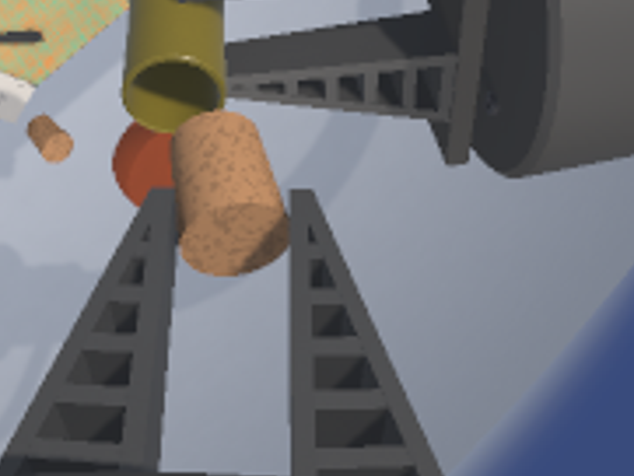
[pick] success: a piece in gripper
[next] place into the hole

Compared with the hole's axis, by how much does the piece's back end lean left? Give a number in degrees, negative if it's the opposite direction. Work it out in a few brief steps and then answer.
Leading end at (214, 144)
20 mm back along its center line: (233, 228)
If it were straight, that would be at (217, 230)
The difference has a component of 15.9 px right
At about 6.14 px/mm, that's 15.9 / 6.14 = 2.6 mm
Its back end leans asin(2.6 / 20) = 7° that way, so its leading end points left
Answer: -7
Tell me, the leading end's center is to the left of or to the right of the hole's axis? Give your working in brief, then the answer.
Leading end at (214, 144), hole at (173, 97)
Gap along the axis ≈ 13.4 mm
Pushed straight in, it lands at (213, 95)
Its miss has a component of 39.4 px right
Scale that way ≈ 5.24 px/mm
Offset = 39.4 / 5.24 = 7.5 mm
Answer: Right
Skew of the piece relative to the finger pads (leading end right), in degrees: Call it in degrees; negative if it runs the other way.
-12
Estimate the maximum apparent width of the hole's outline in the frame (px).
92 px
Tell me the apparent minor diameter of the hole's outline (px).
69 px
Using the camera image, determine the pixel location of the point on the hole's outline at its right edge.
(220, 97)
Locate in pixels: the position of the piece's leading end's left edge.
(169, 149)
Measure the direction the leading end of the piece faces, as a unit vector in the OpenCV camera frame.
[-0.20, -0.57, 0.79]
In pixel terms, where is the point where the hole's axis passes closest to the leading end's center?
(172, 146)
